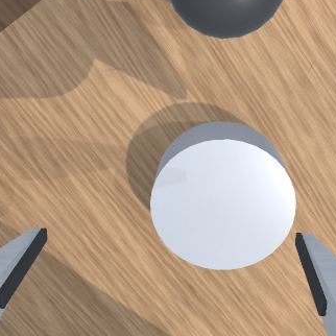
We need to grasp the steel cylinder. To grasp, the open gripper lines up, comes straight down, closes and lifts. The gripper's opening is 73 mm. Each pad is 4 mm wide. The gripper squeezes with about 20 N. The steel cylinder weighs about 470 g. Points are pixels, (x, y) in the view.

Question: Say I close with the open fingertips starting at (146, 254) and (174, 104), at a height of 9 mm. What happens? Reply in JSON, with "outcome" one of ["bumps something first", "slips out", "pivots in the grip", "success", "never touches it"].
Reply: {"outcome": "slips out"}
